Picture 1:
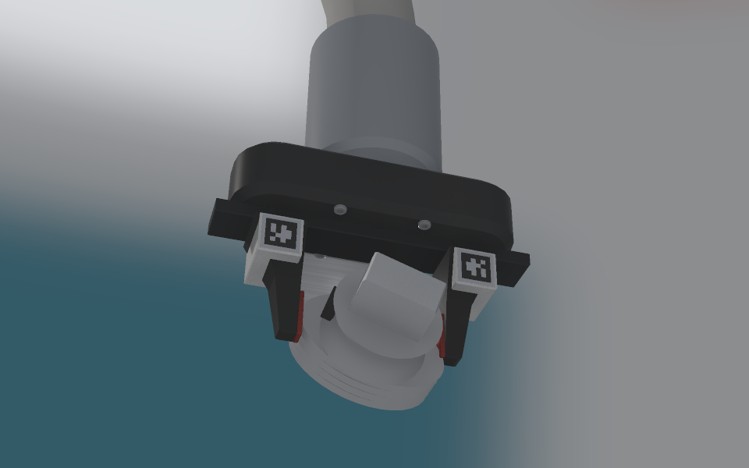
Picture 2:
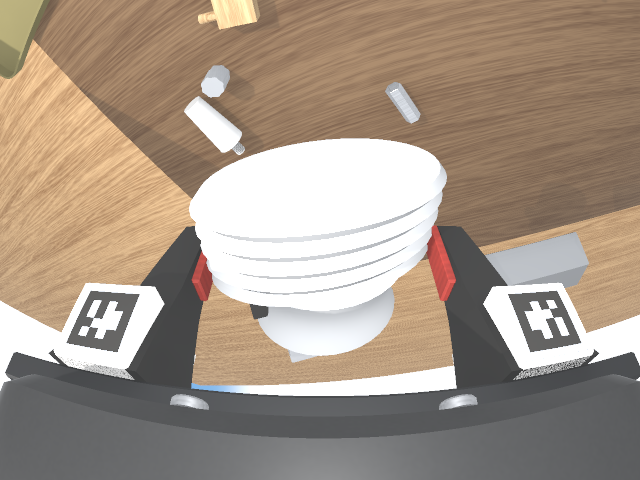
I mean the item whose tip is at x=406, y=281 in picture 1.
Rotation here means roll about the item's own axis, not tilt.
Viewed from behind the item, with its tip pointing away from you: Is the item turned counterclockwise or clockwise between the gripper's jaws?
counterclockwise
